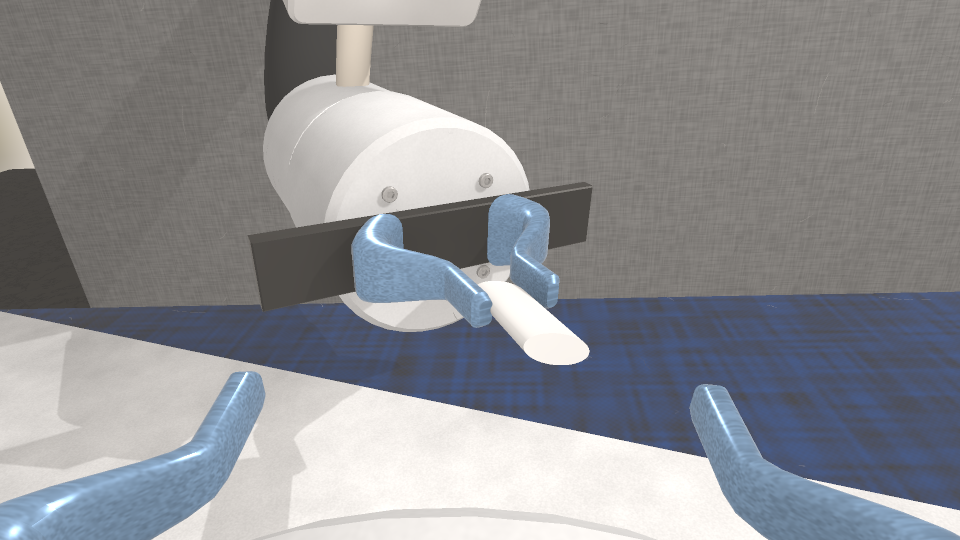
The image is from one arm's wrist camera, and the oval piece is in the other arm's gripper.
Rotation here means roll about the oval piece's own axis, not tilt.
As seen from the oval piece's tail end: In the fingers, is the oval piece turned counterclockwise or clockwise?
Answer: counterclockwise

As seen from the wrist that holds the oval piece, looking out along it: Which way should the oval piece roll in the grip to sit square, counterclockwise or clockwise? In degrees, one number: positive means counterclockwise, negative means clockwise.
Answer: -20

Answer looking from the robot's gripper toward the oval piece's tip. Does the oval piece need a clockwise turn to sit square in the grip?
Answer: yes

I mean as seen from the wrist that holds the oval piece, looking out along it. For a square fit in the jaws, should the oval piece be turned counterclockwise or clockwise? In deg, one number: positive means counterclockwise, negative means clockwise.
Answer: -20

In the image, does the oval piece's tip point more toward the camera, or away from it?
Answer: toward
